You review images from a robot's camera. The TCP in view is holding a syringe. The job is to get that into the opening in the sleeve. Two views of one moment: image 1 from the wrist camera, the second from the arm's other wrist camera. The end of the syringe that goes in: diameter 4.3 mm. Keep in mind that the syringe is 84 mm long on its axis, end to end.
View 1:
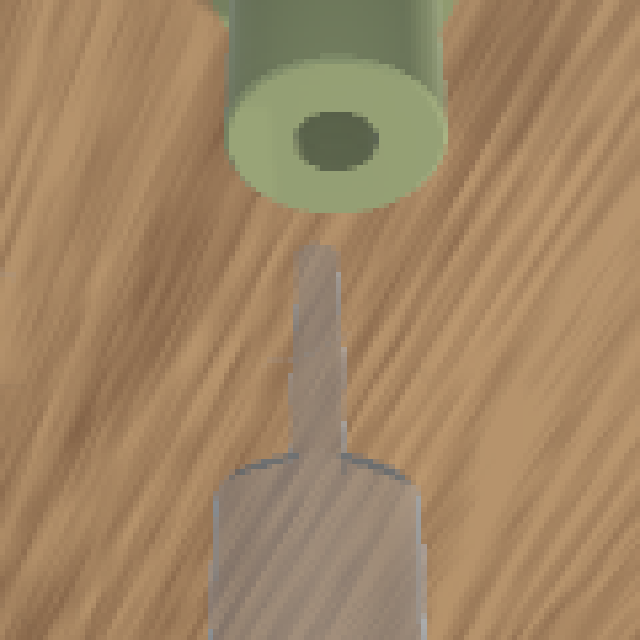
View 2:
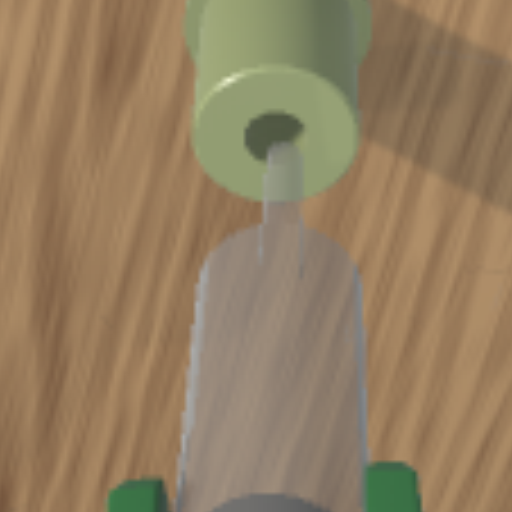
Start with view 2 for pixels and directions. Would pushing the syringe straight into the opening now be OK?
No. Tilt the syringe's rear end 7° further from the camera, pivoting on its tip. Move the syringe 4.5 mm further from the camera. Then push it straight in.
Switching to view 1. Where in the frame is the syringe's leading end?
[317, 256]
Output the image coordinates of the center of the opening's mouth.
[335, 141]
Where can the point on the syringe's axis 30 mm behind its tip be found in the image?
[317, 615]
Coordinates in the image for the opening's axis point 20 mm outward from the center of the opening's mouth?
[337, 335]
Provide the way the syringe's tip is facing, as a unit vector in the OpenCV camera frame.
[0.00, -0.72, 0.69]
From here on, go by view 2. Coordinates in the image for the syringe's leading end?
[284, 157]
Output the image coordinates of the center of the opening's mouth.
[275, 138]
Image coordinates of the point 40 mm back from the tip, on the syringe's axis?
[274, 442]
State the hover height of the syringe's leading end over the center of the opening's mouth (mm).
8.5 mm
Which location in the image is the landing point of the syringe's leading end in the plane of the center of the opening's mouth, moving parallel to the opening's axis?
[284, 104]
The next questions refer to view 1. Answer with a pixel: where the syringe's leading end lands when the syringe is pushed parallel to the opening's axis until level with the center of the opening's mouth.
[317, 178]
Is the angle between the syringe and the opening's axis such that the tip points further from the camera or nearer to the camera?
nearer
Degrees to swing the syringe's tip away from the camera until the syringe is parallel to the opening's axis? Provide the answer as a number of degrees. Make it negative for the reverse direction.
7
